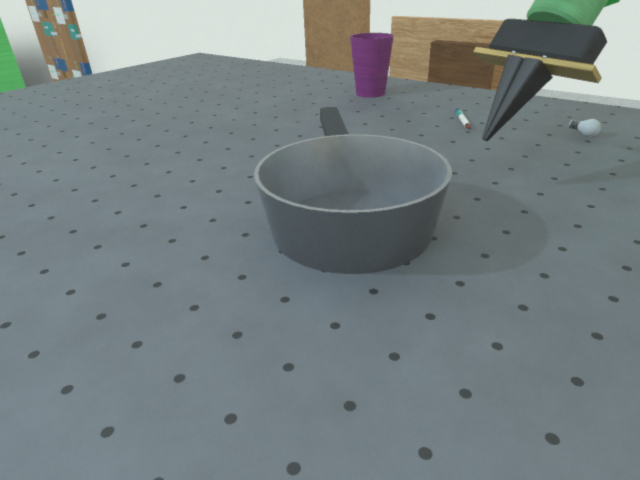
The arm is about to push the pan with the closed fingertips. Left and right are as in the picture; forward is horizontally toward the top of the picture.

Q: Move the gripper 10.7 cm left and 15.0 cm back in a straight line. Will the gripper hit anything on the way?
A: Yes.
